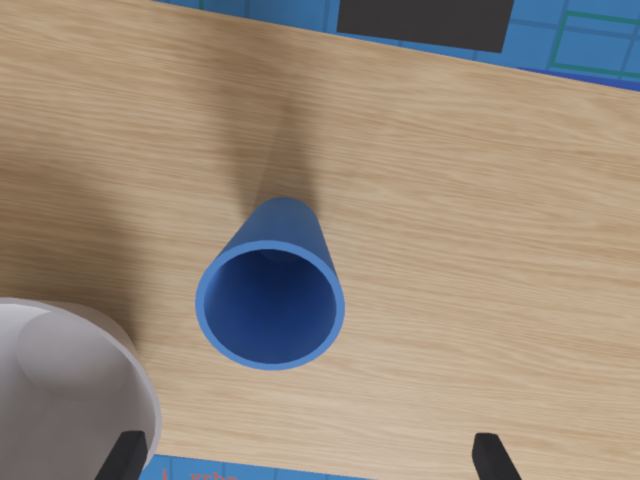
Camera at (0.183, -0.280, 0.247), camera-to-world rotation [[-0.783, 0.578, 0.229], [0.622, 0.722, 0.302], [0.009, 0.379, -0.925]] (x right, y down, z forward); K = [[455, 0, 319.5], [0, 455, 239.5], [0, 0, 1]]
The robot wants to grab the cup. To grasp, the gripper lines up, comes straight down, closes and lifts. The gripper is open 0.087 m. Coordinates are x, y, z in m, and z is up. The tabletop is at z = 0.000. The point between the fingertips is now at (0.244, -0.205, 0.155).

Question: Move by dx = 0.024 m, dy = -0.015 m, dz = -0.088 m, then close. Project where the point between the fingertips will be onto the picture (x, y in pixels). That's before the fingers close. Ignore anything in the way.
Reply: (249, 292)

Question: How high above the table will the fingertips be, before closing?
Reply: 0.067 m

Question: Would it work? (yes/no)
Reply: yes

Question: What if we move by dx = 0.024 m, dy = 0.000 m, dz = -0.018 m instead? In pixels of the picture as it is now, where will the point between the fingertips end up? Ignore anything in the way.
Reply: (251, 434)

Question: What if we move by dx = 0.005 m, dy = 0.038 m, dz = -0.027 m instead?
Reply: (369, 454)

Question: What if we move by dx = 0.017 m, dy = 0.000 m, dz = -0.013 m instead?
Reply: (267, 435)

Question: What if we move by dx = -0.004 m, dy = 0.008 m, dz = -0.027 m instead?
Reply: (336, 384)
